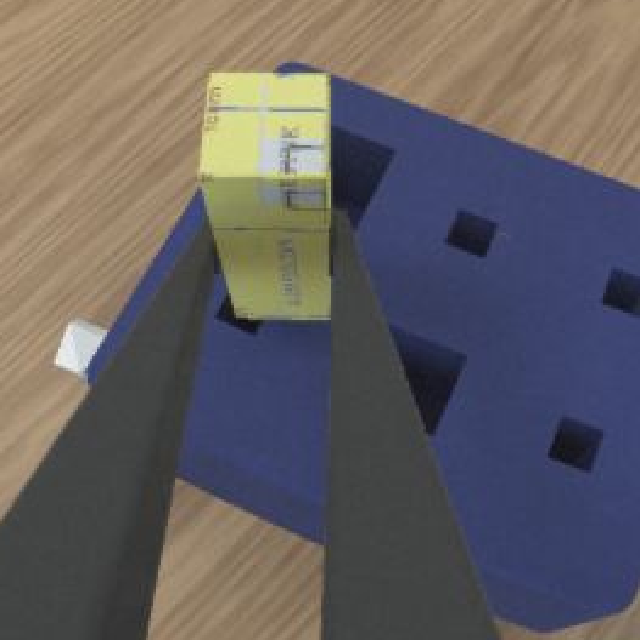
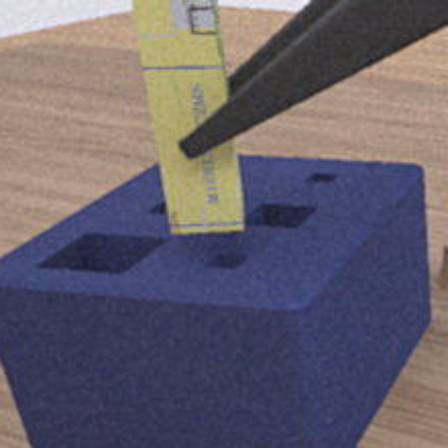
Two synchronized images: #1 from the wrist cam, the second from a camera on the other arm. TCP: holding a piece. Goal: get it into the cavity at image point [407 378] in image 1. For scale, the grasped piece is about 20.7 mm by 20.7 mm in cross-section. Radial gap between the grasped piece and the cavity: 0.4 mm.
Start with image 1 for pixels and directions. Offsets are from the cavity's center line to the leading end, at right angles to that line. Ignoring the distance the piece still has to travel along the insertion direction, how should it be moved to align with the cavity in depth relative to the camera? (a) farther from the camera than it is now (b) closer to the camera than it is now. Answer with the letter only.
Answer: b
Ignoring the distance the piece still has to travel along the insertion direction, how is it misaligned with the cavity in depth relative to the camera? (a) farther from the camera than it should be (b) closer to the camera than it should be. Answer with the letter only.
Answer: a
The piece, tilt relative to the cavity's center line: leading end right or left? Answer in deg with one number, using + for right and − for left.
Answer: +1
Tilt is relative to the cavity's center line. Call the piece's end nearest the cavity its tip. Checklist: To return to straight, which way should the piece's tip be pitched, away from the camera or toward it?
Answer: The tip should be pitched 2° toward the camera.
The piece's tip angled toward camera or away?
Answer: away
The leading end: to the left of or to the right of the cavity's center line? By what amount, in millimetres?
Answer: 29.4 mm left
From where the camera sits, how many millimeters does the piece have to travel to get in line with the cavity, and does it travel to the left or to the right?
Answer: 29.4 mm, to the right
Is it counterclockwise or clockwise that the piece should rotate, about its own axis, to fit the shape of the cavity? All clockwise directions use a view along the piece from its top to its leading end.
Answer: clockwise
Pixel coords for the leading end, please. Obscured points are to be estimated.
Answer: (284, 277)
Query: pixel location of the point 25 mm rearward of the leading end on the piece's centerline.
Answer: (278, 229)
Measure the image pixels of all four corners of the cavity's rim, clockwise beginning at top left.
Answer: (383, 321), (468, 355), (433, 437), (345, 400)
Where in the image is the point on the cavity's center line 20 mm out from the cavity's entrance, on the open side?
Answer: (415, 347)
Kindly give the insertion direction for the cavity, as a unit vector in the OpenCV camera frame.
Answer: [-0.01, 0.60, 0.80]
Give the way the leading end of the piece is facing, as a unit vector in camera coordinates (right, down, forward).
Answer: [0.01, 0.57, 0.82]
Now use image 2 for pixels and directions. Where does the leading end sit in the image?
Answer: (209, 220)
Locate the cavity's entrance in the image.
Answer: (278, 215)
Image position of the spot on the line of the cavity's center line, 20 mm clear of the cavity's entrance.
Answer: (270, 155)
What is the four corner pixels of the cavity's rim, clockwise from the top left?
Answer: (236, 224), (262, 203), (319, 206), (296, 228)
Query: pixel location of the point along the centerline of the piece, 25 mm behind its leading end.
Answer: (196, 137)
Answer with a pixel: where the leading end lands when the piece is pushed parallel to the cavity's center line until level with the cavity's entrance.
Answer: (214, 251)
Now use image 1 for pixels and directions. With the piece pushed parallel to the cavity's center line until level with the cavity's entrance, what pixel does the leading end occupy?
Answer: (286, 295)
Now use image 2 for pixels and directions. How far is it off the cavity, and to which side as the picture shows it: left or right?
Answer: 22.1 mm to the left
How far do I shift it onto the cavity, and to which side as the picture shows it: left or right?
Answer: 22.1 mm to the right
